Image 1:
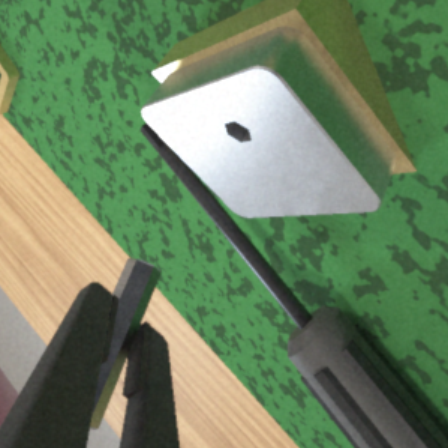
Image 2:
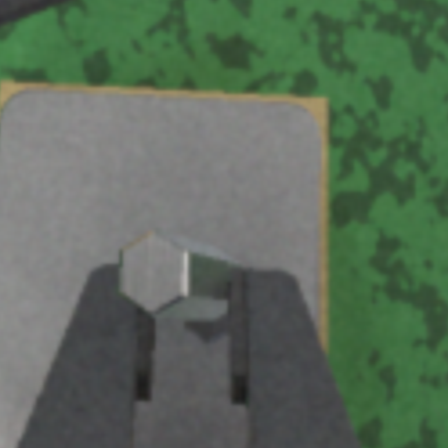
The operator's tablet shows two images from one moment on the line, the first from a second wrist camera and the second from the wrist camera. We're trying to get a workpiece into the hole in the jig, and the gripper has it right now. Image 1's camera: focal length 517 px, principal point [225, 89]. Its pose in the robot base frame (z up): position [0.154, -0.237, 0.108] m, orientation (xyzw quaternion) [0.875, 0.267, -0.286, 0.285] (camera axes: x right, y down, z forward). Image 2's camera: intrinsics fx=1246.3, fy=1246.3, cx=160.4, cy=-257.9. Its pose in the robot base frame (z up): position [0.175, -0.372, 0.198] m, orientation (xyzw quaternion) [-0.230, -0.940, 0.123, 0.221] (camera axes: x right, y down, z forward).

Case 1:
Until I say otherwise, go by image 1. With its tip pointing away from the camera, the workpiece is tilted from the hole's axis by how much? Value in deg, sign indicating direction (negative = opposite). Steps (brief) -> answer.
If it were straight, the workpiece would be seen about 74° from end-on
It's seen about 82° from end-on
Its rear end leans 82 - 74 = 8° farther from the camera, so its tip points closer to the camera
Answer: -8
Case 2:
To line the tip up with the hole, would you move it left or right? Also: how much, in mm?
right, 2.1 mm
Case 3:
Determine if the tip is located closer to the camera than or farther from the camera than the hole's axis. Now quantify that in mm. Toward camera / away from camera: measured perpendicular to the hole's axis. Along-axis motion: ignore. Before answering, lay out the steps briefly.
Tip at [145, 264], hole at [237, 132]
Gap along the axis ≈ 36.3 mm
Pushed straight in, it lands at [225, 135]
Its miss has a component of 9.5 px farther from the camera
Scale that way ≈ 2.23 px/mm
Offset = 9.5 / 2.23 = 4.3 mm
Answer: farther, 4.3 mm
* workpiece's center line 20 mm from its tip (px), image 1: [101, 369]
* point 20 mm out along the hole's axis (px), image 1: [197, 198]
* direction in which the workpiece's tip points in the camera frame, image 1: [0.34, -0.81, 0.48]
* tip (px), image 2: [214, 282]
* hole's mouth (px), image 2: [210, 313]
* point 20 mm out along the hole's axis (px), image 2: [212, 321]
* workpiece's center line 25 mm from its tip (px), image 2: [162, 274]
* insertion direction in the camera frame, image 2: [0.02, 0.38, 0.93]
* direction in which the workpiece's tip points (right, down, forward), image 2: [0.23, 0.41, 0.88]
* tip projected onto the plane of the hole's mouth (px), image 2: [210, 276]
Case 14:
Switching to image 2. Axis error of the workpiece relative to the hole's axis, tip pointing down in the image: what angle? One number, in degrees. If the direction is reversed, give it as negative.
+3
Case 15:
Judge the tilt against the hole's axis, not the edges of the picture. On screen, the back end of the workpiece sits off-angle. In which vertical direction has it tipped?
Up
